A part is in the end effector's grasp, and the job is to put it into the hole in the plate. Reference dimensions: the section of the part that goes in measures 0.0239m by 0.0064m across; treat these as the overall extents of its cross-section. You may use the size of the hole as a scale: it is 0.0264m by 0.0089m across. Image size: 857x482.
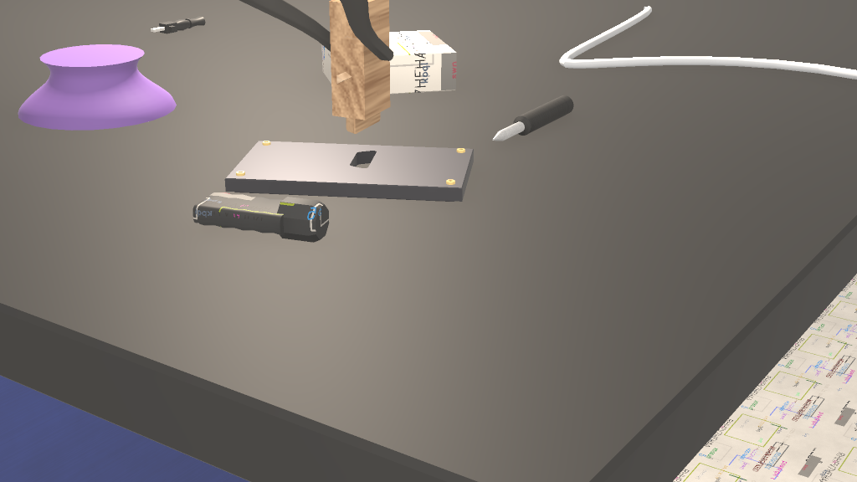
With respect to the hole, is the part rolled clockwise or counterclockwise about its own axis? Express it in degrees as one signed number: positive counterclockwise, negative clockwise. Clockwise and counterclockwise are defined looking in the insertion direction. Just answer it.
-18
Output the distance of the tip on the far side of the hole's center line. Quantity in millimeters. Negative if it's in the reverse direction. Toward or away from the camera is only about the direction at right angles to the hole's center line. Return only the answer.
-2.3
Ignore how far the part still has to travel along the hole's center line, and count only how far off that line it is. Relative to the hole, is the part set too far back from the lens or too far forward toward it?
Too far forward toward the lens, 2.3 mm.
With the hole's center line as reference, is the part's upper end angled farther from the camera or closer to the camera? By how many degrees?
0°
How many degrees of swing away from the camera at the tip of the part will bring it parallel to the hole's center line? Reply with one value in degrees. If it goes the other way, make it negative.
0
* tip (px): [362, 126]
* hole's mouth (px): [362, 159]
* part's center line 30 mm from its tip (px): [360, 59]
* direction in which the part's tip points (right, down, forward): [0.00, 0.93, 0.37]
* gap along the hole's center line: 15.9 mm
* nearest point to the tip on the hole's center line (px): [362, 125]
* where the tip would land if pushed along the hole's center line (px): [362, 160]
